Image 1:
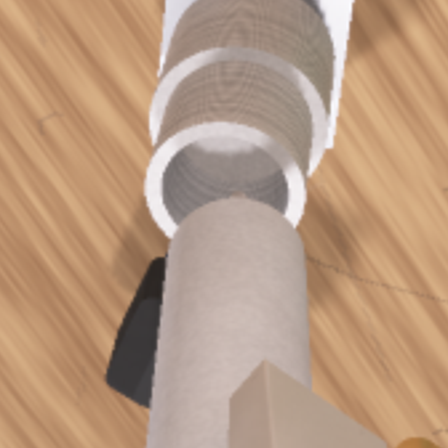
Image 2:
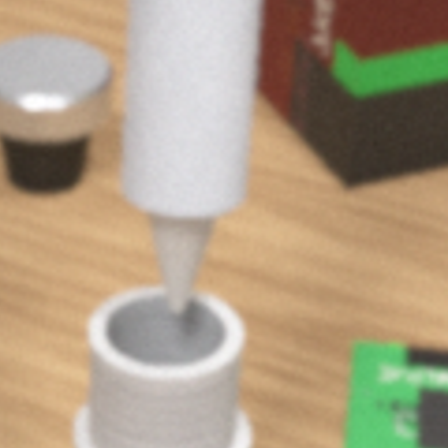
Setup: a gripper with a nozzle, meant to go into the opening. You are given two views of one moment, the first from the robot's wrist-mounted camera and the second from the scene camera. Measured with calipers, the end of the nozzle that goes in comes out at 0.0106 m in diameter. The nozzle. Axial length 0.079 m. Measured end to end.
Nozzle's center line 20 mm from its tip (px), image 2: [184, 170]
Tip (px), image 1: [238, 198]
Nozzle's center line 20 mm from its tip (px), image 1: [236, 271]
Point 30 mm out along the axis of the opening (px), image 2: [173, 136]
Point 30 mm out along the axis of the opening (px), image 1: [196, 330]
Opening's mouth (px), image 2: [166, 330]

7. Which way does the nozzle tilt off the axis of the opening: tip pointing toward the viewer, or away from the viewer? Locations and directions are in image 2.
Toward

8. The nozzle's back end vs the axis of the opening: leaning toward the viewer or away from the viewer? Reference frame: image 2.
Away
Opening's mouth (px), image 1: [224, 192]
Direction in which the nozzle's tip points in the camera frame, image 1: [0.01, -0.29, 0.96]
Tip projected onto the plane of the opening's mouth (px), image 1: [240, 188]
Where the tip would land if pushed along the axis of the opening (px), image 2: [176, 324]
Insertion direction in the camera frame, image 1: [0.10, -0.40, 0.91]
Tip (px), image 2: [176, 309]
